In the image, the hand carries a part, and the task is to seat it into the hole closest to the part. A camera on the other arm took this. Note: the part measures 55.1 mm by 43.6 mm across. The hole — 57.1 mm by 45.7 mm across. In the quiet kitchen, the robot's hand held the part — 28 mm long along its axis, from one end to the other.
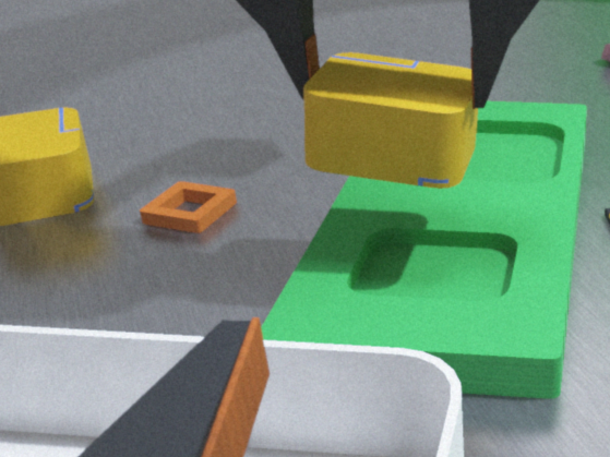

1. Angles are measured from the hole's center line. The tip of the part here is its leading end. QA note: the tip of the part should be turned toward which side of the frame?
Right

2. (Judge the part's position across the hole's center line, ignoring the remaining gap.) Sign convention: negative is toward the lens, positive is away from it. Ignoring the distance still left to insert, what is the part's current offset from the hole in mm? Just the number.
19

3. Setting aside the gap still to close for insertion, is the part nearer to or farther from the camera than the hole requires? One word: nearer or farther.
farther

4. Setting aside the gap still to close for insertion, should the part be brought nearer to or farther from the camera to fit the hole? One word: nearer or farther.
nearer

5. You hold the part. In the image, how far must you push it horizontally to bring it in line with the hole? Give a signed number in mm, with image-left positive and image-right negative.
-13 mm

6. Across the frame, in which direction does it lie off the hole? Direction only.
left
